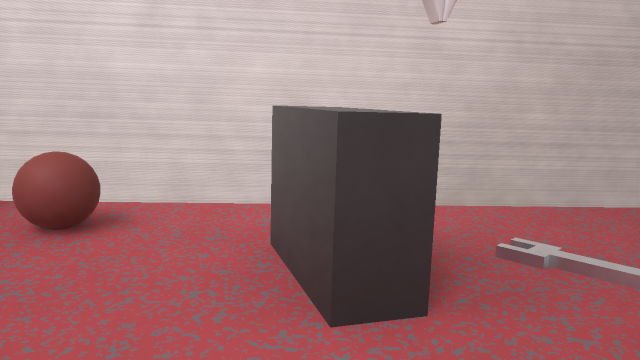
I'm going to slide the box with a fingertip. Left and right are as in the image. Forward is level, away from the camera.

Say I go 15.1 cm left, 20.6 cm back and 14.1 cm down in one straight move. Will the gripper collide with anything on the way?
Yes.
